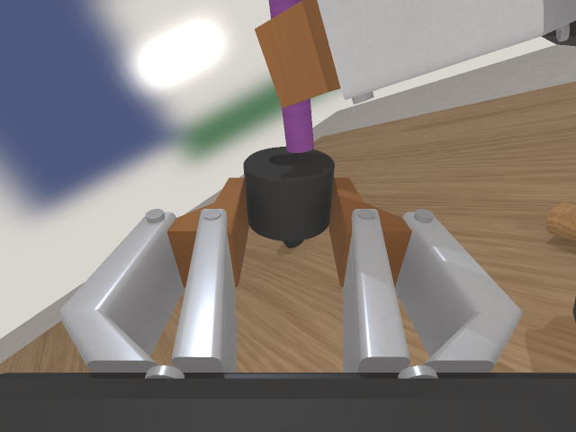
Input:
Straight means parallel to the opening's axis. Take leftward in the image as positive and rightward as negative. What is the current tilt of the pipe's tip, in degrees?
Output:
-7°
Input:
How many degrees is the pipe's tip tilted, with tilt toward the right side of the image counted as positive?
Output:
7°
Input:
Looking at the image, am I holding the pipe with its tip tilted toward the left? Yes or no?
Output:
No
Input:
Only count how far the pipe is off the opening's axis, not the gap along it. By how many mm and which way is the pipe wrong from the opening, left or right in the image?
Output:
5 mm right
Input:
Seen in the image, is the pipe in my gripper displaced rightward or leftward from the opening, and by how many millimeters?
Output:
Rightward, 5 mm
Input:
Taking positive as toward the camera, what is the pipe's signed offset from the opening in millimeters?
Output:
-3 mm
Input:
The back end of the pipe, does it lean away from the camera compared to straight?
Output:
Yes
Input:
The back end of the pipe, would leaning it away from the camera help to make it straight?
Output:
No
